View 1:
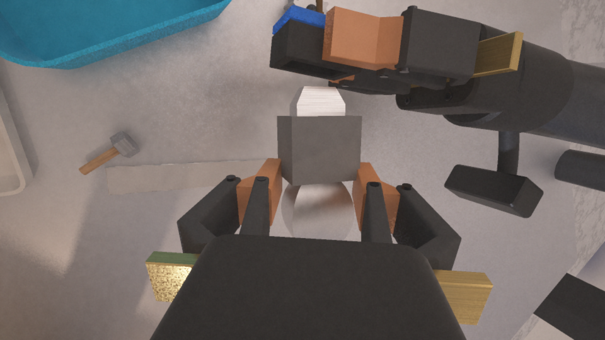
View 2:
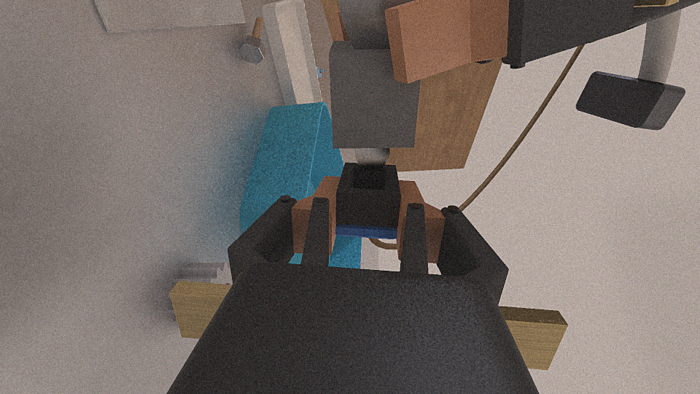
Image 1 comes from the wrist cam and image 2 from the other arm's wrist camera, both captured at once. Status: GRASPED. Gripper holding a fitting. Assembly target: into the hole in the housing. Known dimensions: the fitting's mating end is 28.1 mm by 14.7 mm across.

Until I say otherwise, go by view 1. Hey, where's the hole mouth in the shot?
[313, 70]
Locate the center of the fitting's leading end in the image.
[317, 87]
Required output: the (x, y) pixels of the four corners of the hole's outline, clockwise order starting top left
[281, 67], [293, 61], [346, 72], [330, 77]
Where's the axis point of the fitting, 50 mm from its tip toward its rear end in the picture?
[316, 174]
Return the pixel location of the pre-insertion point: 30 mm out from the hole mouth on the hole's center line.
[307, 125]
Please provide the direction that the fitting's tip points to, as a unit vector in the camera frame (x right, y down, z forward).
[0.00, -0.98, -0.20]
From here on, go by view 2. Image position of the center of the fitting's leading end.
[370, 162]
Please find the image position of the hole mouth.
[369, 176]
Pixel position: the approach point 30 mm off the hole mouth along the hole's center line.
[373, 115]
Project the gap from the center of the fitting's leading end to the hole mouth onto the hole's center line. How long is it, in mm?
9 mm
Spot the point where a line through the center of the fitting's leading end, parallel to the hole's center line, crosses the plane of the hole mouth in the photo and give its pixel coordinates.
[369, 178]
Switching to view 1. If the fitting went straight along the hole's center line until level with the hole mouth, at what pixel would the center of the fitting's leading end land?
[318, 71]
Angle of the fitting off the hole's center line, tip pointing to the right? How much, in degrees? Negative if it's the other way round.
-6
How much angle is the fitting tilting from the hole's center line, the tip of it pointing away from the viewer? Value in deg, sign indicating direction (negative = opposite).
-5
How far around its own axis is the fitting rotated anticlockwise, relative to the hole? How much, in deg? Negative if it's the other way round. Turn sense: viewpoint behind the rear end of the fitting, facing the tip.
5
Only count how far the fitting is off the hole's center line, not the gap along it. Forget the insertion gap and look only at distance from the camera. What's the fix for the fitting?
Move it toward the camera.
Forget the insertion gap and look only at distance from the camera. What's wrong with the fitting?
Too far from the camera.
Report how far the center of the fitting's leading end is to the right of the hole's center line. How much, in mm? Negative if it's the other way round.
3
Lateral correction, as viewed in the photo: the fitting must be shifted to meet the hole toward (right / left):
Left
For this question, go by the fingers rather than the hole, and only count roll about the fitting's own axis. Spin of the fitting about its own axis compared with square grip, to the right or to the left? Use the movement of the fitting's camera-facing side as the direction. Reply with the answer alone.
Right
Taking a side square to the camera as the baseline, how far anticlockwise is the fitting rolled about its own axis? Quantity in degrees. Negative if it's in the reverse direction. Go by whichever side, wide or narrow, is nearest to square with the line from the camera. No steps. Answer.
-21
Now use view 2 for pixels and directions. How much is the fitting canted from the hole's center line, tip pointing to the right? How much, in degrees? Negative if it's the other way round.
2
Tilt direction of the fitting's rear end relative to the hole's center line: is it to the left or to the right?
Left
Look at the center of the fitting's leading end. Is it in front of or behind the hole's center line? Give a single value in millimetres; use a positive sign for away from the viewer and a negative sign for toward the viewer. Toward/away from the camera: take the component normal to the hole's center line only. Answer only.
-3
